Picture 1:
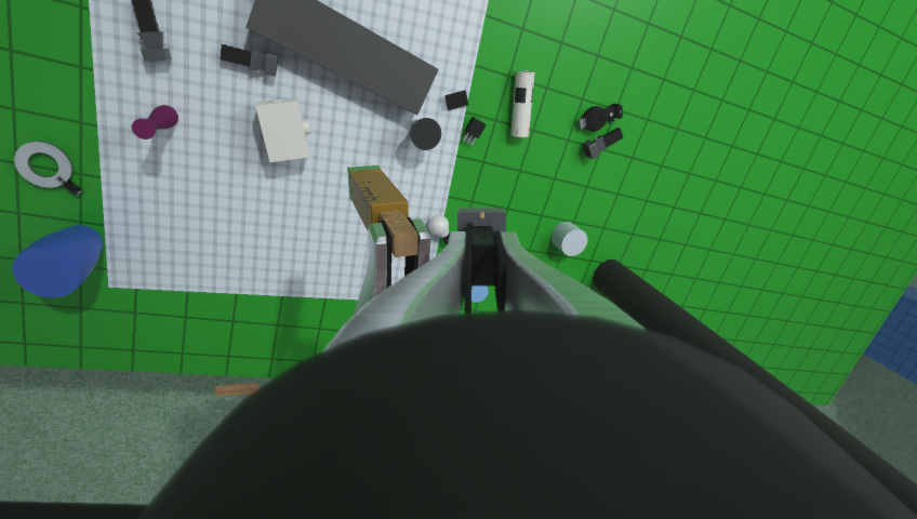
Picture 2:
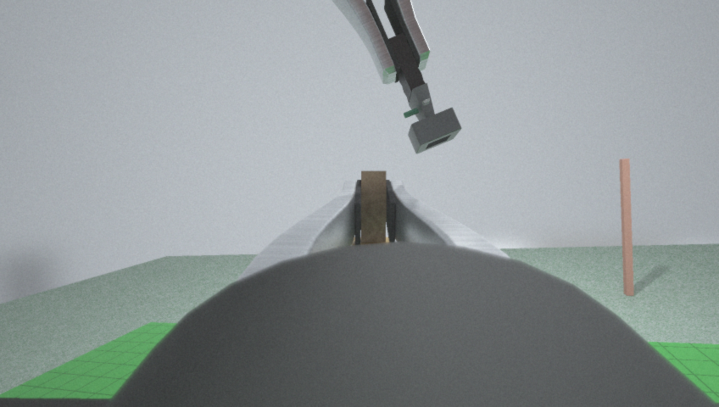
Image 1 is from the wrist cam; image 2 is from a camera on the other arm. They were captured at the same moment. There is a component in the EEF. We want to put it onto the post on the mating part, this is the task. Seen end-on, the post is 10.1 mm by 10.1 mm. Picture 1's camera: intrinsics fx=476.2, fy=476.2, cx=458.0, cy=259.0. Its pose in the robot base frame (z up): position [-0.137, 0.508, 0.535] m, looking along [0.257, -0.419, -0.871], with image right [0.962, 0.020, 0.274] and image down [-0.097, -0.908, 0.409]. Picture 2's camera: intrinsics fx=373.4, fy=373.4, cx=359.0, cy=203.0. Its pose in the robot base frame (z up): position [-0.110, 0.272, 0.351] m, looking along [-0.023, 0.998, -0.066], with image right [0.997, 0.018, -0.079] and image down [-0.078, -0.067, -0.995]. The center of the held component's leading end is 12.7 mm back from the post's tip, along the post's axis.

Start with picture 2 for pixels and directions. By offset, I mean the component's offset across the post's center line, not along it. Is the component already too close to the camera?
No

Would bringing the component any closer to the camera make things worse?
No

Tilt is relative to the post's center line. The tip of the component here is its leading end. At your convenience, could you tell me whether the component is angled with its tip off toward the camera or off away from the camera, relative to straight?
Toward

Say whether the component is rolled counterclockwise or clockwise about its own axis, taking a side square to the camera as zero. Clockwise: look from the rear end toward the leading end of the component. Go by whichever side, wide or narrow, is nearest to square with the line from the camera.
counterclockwise

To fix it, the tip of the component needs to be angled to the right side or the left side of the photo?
It needs to be angled to the left side.

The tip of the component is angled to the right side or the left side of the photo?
It is angled to the right side.
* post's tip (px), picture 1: (406,245)
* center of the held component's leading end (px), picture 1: (481,230)
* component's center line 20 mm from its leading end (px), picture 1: (482,242)
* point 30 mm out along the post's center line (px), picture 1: (427,276)
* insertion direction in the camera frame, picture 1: [-0.35, -0.40, 0.85]
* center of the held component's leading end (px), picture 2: (437,142)
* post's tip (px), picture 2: (373,171)
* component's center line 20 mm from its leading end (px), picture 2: (420,101)
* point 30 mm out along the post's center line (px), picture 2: (373,98)
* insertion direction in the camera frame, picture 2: [0.00, 1.00, 0.07]
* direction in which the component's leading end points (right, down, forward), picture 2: [0.38, 0.92, -0.09]
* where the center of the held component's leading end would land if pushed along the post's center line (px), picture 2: (437,171)
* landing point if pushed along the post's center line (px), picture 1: (469,220)
